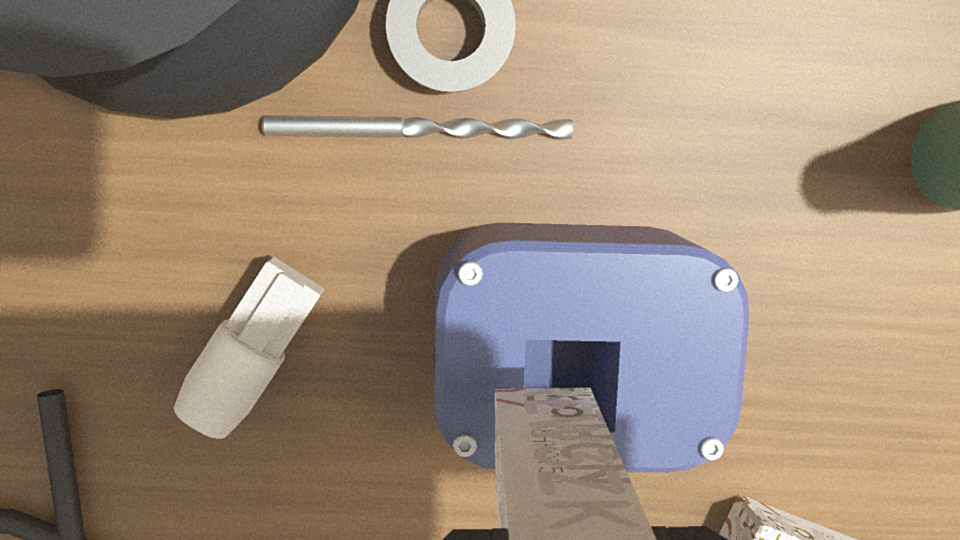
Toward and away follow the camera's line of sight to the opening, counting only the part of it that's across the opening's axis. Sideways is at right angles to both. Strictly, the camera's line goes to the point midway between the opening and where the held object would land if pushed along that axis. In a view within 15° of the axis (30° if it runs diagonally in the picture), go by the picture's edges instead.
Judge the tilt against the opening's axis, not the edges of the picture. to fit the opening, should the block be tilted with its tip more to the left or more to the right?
left
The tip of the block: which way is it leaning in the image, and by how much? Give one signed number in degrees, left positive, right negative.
-2°
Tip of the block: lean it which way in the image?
Left
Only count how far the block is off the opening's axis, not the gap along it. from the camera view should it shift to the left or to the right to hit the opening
to the right
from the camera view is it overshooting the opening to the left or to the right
to the left
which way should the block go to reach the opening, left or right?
right
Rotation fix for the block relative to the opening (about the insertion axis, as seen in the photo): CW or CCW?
CW
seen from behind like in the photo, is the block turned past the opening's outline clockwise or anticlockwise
anticlockwise
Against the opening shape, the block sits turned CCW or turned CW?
CCW
